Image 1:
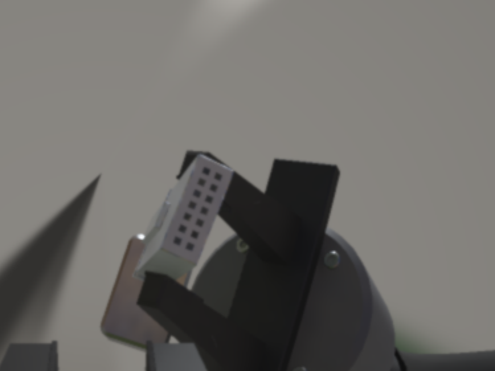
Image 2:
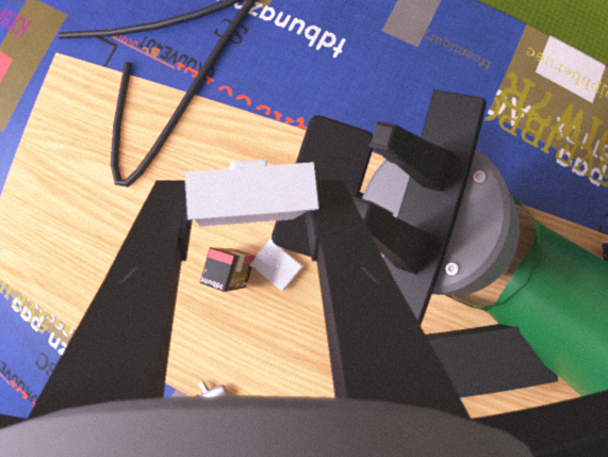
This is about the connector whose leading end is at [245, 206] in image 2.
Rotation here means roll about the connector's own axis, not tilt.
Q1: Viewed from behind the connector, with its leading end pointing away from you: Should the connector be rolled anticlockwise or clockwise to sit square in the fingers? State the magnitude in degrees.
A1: Clockwise, 5 degrees
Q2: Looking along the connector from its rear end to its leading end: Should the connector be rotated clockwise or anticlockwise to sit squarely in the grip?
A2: Clockwise
